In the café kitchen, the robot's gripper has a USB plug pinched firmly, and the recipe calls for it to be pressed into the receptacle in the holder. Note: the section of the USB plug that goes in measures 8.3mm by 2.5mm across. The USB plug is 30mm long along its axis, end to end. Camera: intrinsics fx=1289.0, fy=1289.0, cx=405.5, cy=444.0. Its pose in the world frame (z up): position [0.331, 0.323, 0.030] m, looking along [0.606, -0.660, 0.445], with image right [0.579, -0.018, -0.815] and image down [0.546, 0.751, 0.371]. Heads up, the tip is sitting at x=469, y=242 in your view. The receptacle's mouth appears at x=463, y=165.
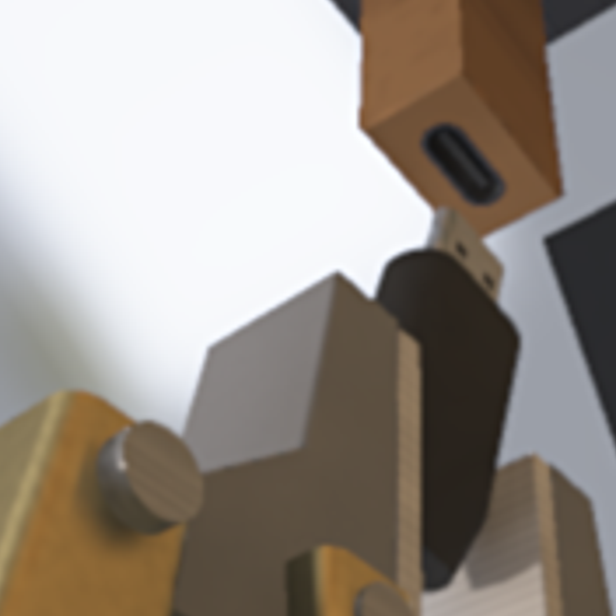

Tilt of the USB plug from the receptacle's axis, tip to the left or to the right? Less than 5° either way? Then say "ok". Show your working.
Tip at x=469, y=242
10 mm back along its center line: x=446, y=333
If it were straight, that would be at x=473, y=331
The difference has a component of 27.0 px to the left
At about 13.38 px/mm, that's 27.0 / 13.38 = 2.0 mm
Its tail end leans asin(2.0 / 10) = 12° that way, so its tip points to the right
=> Right
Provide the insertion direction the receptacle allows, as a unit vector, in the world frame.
[-0.03, -1.00, 0.00]
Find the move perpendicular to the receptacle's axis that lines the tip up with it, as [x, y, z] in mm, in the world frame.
[-0.3, 0.0, 0.0]
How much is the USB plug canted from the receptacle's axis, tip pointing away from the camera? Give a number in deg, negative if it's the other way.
-1
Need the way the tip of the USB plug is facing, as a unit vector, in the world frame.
[0.06, -0.98, -0.18]
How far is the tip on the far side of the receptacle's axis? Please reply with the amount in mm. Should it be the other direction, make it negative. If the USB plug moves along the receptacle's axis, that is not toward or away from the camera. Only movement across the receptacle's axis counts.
0.2
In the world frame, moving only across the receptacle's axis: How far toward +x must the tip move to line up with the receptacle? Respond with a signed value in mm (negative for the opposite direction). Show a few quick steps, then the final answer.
Move to the right ≈ -0.2 mm, along [0.52, -0.02, -0.86]
Move further from the camera ≈ -0.2 mm, along [0.85, -0.03, 0.52]
x: -0.2 × 0.52 + -0.2 × 0.85 = -0.3 mm
=> -0.3
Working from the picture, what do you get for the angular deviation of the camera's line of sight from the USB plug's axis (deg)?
44°
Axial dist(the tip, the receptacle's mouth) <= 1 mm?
No
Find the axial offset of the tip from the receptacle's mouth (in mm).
9.4 mm
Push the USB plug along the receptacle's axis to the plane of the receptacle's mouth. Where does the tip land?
x=465, y=167
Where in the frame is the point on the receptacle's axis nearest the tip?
x=467, y=240
